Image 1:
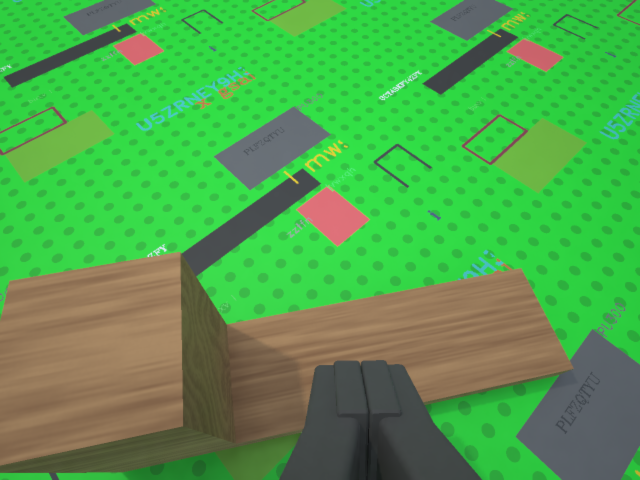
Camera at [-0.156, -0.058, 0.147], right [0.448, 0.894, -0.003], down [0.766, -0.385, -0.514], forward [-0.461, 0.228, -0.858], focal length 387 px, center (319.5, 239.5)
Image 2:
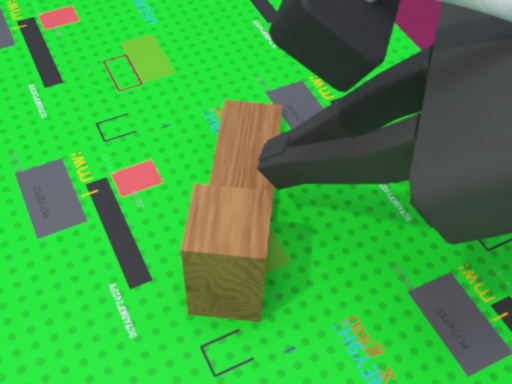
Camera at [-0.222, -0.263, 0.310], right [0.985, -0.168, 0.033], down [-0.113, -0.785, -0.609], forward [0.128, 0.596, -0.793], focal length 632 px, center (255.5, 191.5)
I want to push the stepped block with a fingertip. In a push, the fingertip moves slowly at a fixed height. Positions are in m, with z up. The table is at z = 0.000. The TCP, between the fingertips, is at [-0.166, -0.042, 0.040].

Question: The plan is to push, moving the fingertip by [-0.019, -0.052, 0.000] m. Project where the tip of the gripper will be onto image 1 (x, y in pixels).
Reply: [140, 424]

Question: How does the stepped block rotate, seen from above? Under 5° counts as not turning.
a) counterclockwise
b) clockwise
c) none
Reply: b

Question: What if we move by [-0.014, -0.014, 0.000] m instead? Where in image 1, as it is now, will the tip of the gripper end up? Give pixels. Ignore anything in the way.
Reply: [286, 374]

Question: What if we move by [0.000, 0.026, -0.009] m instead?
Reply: [434, 360]
